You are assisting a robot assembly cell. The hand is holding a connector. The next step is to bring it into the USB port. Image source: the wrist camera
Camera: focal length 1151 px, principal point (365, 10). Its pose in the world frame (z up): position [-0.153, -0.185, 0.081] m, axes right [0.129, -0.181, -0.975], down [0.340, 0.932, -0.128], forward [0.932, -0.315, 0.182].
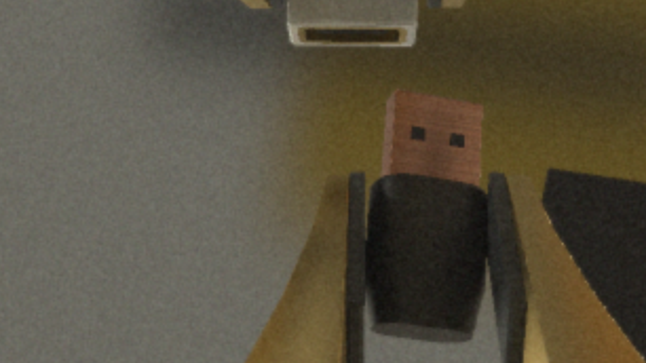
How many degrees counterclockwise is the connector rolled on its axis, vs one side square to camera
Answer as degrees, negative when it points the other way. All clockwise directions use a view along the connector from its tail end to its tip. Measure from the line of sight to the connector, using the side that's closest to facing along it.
-17
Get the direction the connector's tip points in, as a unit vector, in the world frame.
[0.12, -0.99, 0.12]
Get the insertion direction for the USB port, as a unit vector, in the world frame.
[0.00, -0.99, 0.17]
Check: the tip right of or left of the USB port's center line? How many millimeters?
11.0 mm right
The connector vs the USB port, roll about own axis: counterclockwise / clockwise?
clockwise
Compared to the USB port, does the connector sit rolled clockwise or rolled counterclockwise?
clockwise
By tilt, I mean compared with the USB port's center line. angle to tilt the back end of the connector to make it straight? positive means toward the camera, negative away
-7°
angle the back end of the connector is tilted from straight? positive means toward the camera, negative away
+7°
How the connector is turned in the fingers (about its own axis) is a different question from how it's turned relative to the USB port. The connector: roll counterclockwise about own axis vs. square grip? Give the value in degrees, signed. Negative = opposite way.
-16
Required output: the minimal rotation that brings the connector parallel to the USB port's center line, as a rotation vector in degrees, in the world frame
[-3, -1, -7]
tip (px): (434, 101)
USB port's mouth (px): (352, 35)
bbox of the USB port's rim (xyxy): [304, 28, 400, 41]
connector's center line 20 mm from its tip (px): (426, 250)
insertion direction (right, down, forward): [0.01, -0.94, 0.34]
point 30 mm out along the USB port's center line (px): (348, 260)
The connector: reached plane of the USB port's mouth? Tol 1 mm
no
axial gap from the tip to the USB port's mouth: 9.1 mm
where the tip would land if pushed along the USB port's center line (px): (433, 36)
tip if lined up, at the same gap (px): (351, 100)
